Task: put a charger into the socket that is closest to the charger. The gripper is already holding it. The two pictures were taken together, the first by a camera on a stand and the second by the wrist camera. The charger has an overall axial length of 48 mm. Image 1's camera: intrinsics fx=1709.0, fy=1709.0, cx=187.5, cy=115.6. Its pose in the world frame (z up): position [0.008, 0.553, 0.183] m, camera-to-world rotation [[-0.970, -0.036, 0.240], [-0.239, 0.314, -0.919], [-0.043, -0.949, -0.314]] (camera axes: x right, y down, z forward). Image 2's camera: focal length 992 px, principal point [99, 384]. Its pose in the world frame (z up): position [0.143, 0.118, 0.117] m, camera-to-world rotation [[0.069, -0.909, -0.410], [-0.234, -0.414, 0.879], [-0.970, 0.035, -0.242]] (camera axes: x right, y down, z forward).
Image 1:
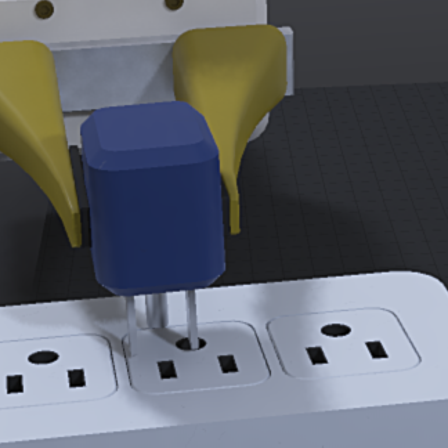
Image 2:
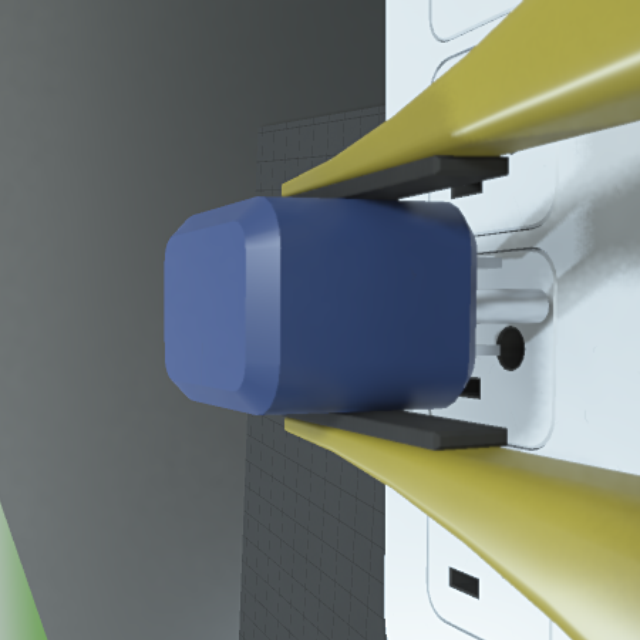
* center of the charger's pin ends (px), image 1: [160, 336]
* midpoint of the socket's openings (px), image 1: [194, 355]
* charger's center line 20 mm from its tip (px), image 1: [155, 250]
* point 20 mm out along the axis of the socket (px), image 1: [190, 268]
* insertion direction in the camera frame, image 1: [0.04, 0.95, 0.31]
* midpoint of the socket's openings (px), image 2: [485, 347]
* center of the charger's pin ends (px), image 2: [512, 306]
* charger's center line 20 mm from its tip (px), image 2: [388, 306]
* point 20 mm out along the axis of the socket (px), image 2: [366, 351]
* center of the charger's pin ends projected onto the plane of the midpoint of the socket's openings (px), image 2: [519, 306]
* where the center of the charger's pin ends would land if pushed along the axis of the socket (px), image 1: [161, 342]

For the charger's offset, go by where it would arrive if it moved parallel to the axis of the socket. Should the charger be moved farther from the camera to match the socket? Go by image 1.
No

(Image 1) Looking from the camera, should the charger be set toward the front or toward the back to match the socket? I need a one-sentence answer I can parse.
It should be set toward the front.

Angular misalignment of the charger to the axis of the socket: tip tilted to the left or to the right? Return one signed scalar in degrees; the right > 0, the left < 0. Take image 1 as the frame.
+1

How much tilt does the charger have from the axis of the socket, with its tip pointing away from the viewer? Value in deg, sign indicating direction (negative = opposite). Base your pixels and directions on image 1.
-1

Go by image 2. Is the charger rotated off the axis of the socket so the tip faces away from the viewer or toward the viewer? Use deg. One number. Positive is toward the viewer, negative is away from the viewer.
-1

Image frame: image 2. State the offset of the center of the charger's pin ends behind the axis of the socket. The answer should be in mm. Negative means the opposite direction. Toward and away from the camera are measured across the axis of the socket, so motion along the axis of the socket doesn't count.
-8.1

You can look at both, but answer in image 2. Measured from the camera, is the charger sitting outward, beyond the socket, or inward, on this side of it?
Inward
